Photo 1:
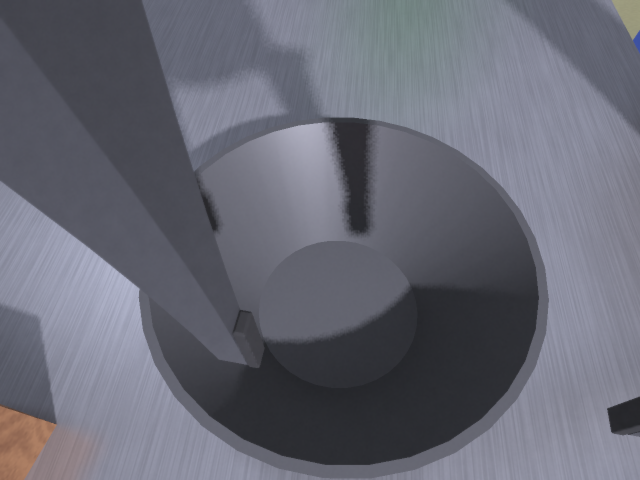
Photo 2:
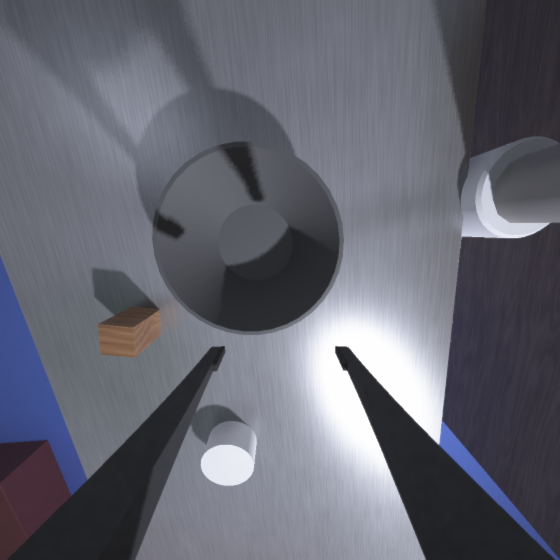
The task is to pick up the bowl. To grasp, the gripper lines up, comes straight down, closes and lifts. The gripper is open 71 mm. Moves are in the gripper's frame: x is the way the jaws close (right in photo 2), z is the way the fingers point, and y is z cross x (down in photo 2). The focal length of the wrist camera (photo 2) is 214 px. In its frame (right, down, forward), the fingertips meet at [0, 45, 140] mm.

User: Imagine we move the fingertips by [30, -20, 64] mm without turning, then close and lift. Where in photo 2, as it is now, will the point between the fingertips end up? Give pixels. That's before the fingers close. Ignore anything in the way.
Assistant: [312, 291]

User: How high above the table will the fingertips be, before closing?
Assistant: 44 mm

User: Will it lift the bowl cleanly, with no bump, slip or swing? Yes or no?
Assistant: No
